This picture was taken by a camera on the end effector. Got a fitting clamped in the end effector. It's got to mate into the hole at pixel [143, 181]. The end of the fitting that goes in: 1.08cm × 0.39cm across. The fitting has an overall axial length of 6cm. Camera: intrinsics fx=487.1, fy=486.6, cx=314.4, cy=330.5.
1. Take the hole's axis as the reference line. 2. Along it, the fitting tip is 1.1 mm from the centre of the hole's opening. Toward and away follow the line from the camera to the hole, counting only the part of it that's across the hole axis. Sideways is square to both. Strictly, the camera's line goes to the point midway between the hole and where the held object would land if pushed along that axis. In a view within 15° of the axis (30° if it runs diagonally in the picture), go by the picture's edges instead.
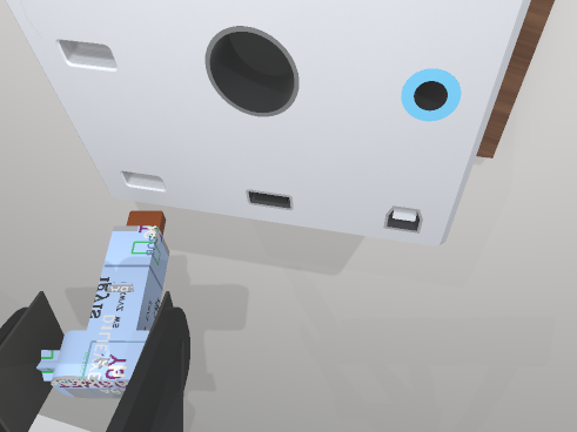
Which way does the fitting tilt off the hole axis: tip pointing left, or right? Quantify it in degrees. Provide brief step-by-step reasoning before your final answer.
Tip at (148,214)
50 mm back along its center line: (117,355)
If it were straight, that would be at (84,352)
The difference has a component of 30.6 px right
At about 3.88 px/mm, that's 30.6 / 3.88 = 7.9 mm
Its back end leans asin(7.9 / 50) = 9° that way, so its tip points left
Answer: Left, 9°

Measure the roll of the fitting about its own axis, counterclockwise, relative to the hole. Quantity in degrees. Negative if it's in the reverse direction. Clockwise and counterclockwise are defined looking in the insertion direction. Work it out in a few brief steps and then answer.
Across its tip, its midline runs from (132,214) to (164,214)
Matched to the hole, that would run from (132,214) to (164,214)
So it's rolled about 0°
Answer: 0

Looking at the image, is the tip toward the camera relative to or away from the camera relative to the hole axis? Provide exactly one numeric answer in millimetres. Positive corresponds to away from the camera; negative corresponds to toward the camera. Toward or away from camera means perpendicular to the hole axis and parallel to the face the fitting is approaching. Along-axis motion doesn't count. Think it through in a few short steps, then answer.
Tip at (148,214), hole at (143,181)
Gap along the axis ≈ 1.1 mm
Pushed straight in, it lands at (149,212)
Its miss has a component of 24.2 px away from the camera
Scale that way ≈ 1.83 px/mm
Offset = 24.2 / 1.83 = 13.2 mm
Answer: 13.2

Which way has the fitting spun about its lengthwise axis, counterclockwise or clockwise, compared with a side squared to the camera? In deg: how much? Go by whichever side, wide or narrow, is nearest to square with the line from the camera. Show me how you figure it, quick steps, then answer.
Across its tip, its midline runs from (132,214) to (164,214)
Square to the camera, that would run from (131,210) to (164,219)
So it's rolled about 25° counterclockwise
Answer: Counterclockwise, 25°

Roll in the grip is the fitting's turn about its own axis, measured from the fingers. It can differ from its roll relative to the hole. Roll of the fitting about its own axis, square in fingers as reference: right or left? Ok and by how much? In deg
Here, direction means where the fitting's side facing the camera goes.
0°

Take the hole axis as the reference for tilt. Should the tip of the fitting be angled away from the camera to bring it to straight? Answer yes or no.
no

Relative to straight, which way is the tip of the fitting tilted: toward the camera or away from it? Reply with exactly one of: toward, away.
away

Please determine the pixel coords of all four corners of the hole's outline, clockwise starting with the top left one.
(120,171), (160,177), (165,191), (127,185)

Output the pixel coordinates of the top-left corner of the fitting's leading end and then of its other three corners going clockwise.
(130,210), (162,210), (165,218), (134,218)

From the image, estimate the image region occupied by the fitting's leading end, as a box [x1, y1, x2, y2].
[130, 210, 165, 218]

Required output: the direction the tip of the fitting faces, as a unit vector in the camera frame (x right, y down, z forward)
[0.01, -0.88, 0.47]

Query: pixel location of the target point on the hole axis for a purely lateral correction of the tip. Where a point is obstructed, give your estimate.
(142,184)
